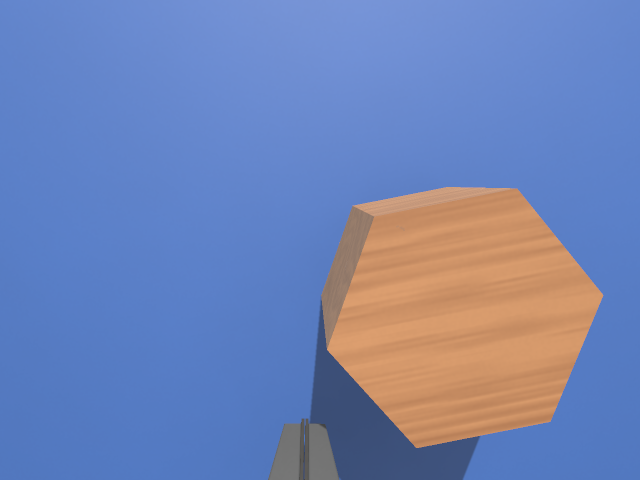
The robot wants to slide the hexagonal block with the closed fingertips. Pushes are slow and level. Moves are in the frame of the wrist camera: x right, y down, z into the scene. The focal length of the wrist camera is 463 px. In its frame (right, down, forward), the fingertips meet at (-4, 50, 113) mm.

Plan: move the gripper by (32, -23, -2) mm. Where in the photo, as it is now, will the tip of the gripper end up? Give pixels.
(437, 353)

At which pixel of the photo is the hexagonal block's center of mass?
(434, 295)

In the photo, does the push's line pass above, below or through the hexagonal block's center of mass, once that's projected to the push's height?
Below it

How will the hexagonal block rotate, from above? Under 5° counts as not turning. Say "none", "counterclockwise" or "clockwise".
counterclockwise

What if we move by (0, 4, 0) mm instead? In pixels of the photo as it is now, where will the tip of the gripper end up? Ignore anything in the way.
(304, 459)

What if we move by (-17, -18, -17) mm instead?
(220, 394)

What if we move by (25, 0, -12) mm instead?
(417, 465)

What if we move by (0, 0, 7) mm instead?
(305, 431)

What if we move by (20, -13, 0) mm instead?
(387, 392)
